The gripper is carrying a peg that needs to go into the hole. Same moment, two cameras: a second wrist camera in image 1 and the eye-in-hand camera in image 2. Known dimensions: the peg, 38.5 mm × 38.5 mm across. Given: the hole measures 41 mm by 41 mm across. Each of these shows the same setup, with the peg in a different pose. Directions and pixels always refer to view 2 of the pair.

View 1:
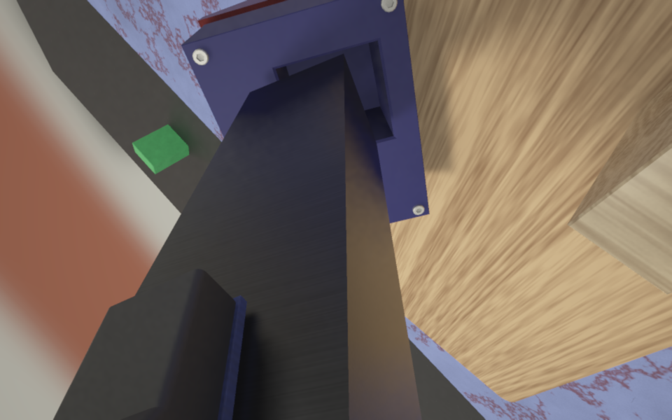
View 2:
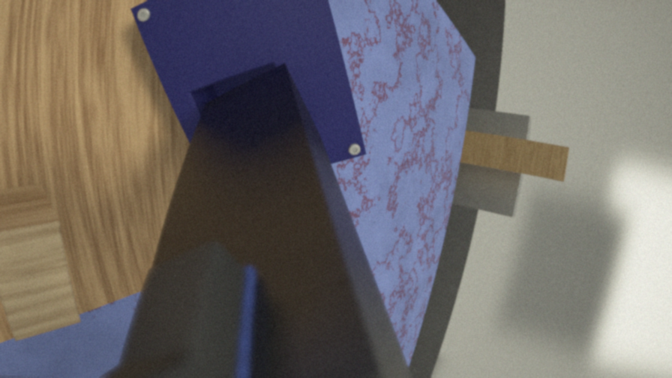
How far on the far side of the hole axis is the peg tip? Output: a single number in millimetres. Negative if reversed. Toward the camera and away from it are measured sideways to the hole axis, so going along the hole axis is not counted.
-4.9

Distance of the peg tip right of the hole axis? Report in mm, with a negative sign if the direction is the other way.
8.6

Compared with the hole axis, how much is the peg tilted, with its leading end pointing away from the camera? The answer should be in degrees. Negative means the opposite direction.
2

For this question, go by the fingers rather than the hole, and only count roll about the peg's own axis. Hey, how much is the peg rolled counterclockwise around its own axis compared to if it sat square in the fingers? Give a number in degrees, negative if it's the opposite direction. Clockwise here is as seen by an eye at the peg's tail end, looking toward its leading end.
-4

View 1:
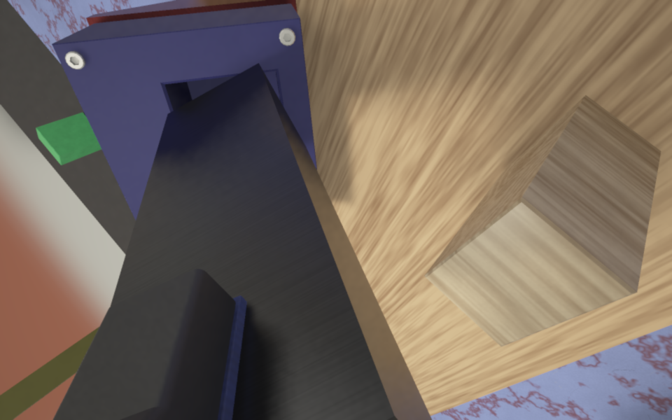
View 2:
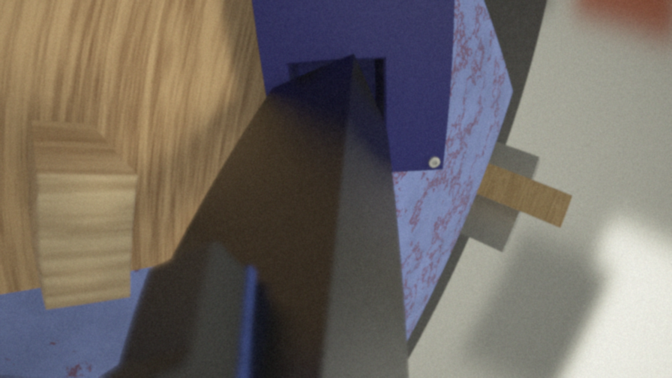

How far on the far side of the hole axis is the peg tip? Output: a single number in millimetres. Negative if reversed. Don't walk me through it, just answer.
0.3

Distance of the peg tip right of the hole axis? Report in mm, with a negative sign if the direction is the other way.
-3.4

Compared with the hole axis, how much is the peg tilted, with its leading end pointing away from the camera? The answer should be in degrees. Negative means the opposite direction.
0

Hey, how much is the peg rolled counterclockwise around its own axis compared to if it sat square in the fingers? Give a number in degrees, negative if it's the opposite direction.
-1

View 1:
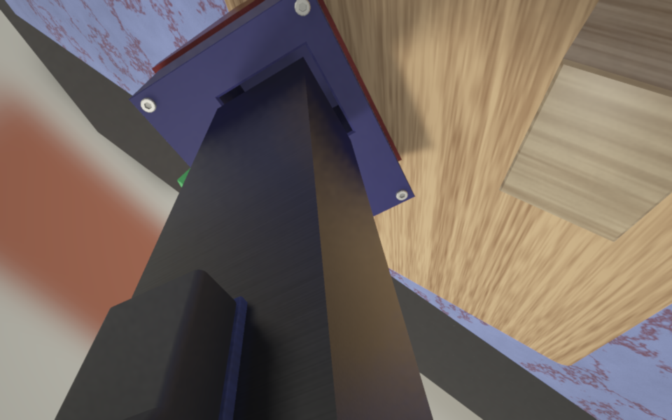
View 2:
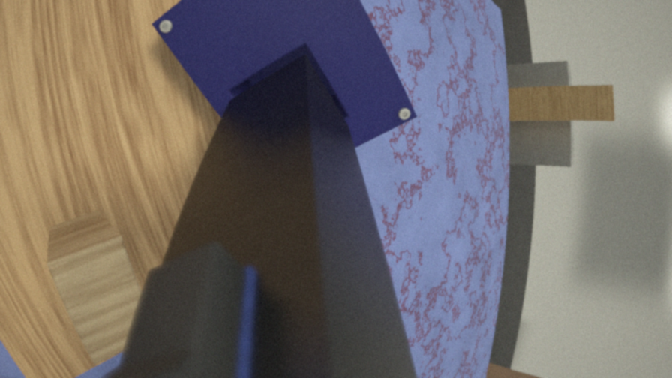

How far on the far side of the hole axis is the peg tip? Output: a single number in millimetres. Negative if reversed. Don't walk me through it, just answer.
-0.1

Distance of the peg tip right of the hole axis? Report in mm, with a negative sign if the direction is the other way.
0.6

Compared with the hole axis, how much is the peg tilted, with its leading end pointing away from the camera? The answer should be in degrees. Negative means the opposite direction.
0

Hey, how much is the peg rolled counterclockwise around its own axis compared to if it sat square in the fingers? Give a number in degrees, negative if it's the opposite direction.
3

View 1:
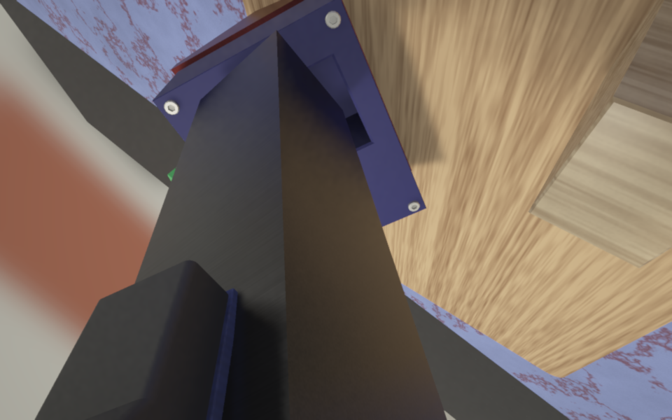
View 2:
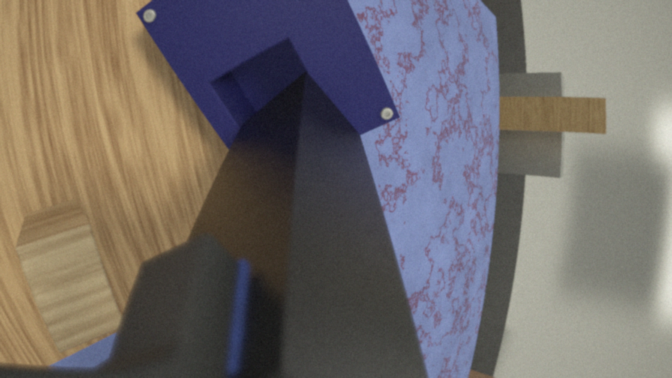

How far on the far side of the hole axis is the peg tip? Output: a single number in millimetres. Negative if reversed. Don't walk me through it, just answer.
10.2

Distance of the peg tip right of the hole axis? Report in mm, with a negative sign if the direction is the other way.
15.4

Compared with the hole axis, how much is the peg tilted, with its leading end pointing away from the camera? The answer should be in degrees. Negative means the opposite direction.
4

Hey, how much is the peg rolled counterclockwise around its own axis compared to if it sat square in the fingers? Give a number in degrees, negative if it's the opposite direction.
12
